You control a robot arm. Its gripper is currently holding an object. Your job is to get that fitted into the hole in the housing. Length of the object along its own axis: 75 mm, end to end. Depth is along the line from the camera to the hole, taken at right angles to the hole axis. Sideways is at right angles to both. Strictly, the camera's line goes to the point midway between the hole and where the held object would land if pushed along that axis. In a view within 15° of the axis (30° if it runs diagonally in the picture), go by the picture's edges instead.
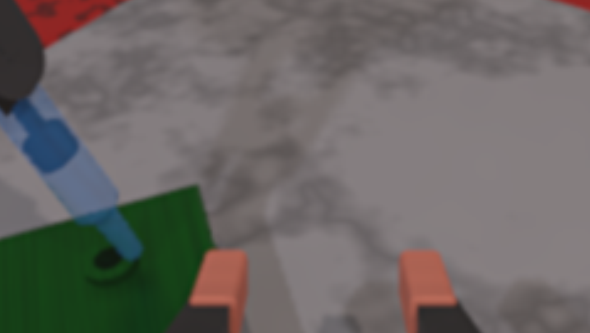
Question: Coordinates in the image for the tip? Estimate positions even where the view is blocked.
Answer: [133, 252]
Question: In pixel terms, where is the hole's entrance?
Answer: [108, 258]
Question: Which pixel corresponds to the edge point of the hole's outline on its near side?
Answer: [112, 268]
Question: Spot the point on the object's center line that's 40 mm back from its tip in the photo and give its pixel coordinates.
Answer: [28, 116]
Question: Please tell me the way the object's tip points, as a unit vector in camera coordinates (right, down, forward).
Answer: [0.40, 0.70, 0.59]
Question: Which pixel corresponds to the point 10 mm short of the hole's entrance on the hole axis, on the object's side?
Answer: [95, 225]
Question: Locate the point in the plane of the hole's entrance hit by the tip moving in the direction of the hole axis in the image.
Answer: [136, 258]
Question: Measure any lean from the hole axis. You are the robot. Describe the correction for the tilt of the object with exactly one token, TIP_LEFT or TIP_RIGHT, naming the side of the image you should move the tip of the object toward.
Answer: TIP_LEFT
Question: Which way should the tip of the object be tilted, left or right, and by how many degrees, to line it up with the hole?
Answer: Left, 15 degrees
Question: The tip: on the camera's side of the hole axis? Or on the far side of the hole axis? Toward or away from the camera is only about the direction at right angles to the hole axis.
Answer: camera's side
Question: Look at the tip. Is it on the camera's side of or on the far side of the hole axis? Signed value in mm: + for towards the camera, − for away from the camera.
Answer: 3.5
